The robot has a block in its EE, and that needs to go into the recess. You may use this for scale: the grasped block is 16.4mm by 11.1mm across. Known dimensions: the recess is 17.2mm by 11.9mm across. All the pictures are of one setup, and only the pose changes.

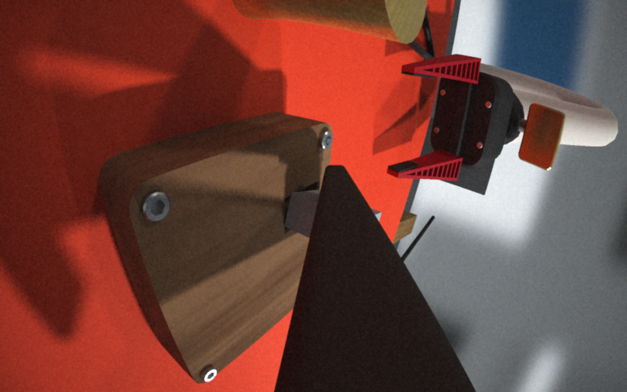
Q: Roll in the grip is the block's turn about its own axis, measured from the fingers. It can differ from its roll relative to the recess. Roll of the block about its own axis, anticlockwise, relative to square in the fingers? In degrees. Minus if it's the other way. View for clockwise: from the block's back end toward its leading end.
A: -23
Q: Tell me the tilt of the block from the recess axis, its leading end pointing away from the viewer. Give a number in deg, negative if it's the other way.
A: 0
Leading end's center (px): (303, 206)
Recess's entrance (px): (302, 206)
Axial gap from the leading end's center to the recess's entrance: 0 mm

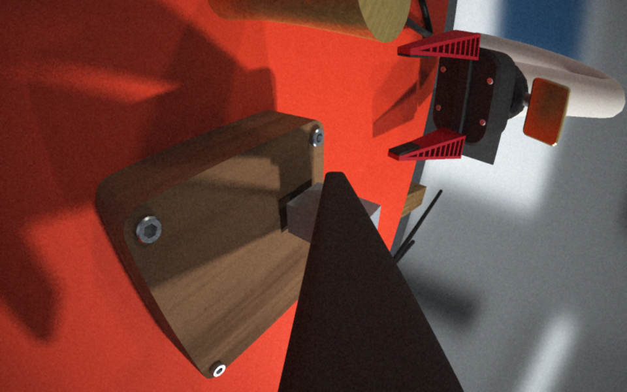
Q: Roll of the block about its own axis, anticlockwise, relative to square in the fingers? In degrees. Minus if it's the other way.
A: 0
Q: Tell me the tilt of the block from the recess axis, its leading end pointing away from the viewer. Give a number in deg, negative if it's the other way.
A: 0
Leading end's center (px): (303, 206)
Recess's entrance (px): (298, 204)
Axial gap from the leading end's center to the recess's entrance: 2 mm
